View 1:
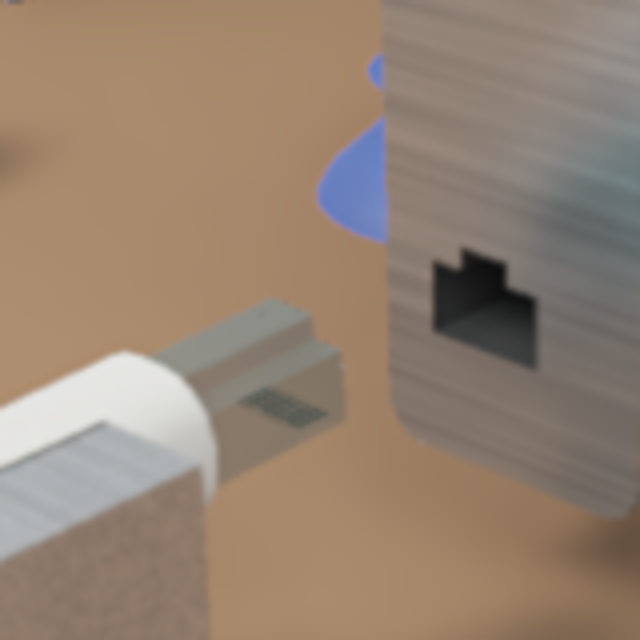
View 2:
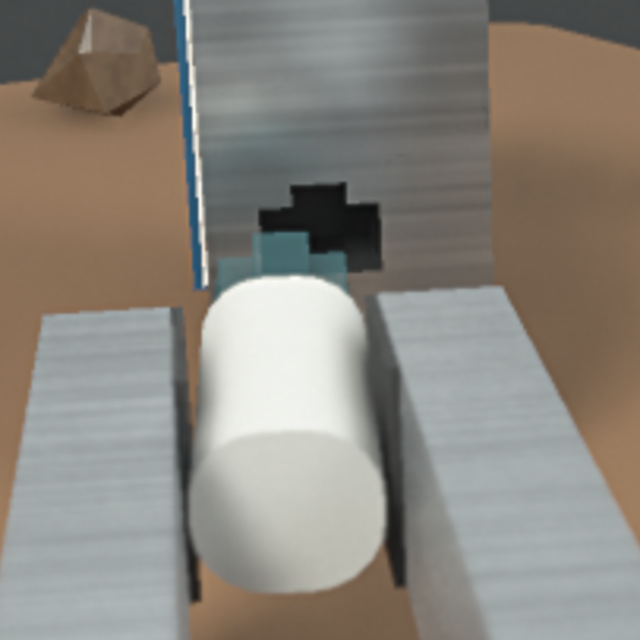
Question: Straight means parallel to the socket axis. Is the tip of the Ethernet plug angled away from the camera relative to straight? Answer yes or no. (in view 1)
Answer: no
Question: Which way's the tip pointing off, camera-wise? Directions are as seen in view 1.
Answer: Toward the camera.
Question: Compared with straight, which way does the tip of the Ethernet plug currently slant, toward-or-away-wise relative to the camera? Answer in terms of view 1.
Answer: Toward the camera
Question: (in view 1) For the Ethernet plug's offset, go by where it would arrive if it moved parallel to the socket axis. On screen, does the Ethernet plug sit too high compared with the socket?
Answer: Yes
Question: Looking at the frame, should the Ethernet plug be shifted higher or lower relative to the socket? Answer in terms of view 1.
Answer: Lower
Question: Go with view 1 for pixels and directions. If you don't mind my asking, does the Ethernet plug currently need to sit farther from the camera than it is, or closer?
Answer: closer
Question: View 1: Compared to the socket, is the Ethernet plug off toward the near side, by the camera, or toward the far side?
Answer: Toward the far side, 3.7 mm.
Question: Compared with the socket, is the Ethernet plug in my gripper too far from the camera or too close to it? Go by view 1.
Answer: It's too far from the camera.
